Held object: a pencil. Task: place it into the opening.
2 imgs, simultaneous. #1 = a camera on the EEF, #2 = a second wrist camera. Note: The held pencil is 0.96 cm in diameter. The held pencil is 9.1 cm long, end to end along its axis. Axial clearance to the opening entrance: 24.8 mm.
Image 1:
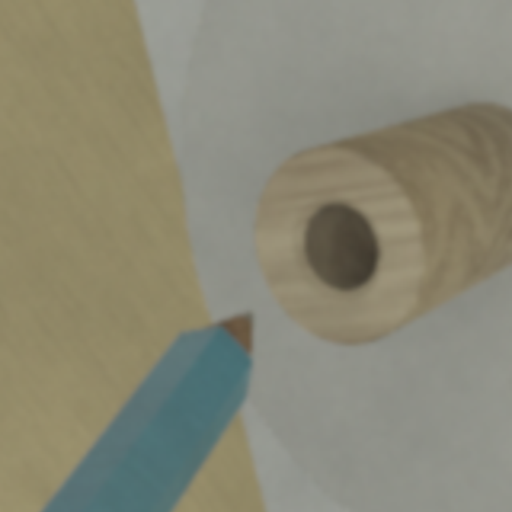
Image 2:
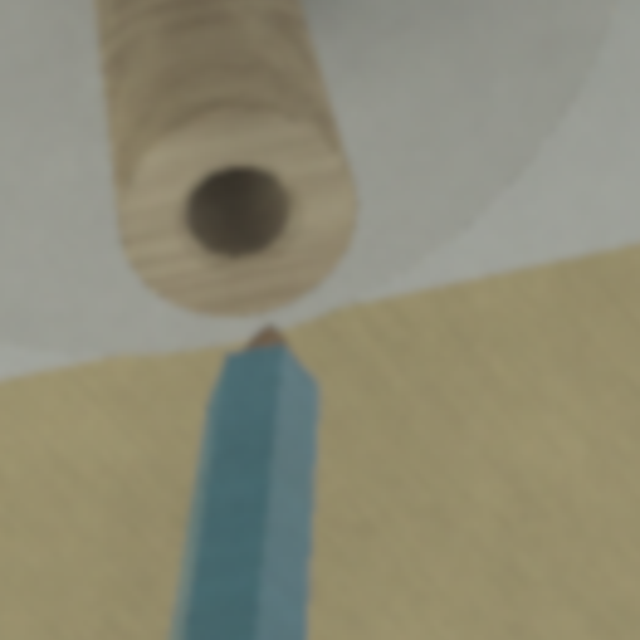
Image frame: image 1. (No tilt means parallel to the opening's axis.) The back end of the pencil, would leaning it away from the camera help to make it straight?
Yes
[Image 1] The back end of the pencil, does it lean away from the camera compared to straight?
No
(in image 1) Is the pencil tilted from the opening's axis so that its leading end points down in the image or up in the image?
up
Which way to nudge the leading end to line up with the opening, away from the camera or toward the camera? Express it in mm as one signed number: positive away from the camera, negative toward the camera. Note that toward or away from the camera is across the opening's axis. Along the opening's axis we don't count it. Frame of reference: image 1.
-1.6
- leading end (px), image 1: [250, 315]
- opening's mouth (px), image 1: [337, 249]
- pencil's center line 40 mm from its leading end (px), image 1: [134, 477]
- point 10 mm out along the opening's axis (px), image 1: [304, 263]
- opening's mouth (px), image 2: [239, 217]
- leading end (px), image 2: [271, 327]
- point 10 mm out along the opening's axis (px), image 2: [250, 270]
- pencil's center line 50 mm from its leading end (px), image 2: [239, 614]
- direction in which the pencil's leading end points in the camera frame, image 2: [0.00, -0.27, 0.96]
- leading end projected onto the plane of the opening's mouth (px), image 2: [242, 188]
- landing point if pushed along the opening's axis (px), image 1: [337, 275]
